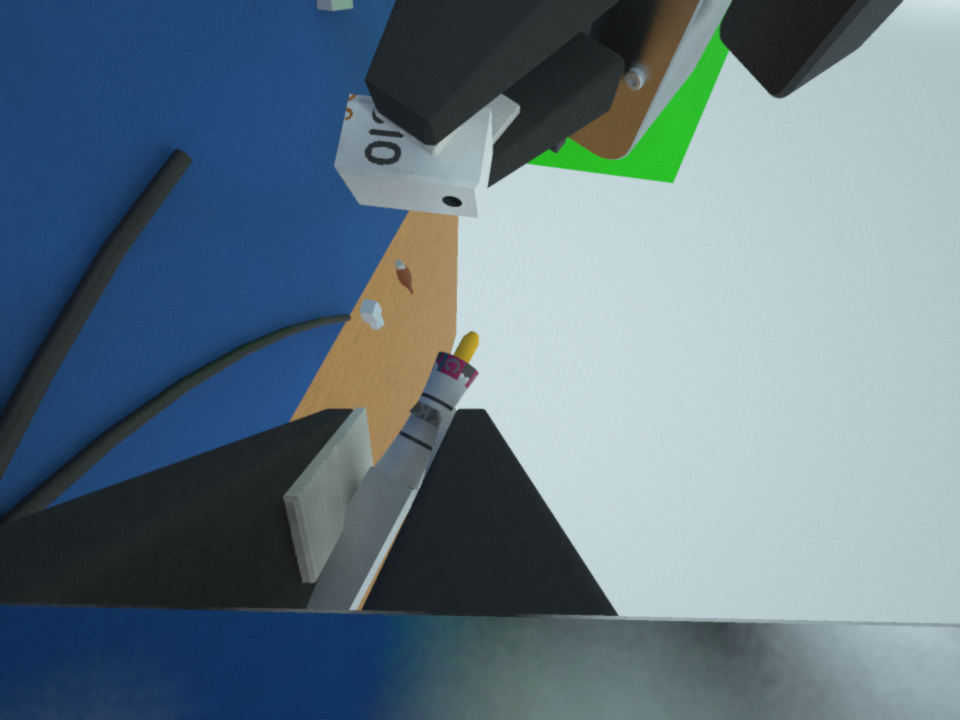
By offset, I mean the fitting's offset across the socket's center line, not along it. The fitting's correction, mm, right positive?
-8.5 mm

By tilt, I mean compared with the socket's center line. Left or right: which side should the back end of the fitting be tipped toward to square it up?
Right

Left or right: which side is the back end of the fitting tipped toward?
Left

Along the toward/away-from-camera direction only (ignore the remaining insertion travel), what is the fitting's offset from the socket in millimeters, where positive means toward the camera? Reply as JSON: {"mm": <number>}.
{"mm": -4.0}

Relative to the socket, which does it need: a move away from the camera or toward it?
toward

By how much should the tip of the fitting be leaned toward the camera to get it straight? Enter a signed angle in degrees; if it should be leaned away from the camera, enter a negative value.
6°
